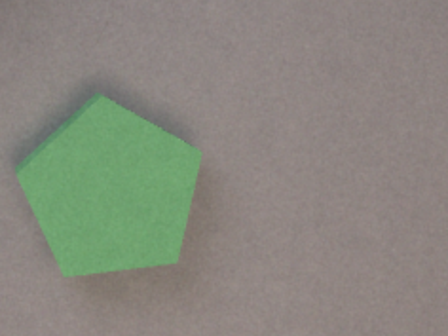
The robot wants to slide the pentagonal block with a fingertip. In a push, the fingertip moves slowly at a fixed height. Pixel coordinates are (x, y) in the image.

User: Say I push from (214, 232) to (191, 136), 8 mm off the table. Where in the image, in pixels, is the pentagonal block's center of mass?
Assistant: (109, 189)

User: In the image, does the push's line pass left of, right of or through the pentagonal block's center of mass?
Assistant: Right of it

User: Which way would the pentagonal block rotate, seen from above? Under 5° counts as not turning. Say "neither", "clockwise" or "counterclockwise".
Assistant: counterclockwise
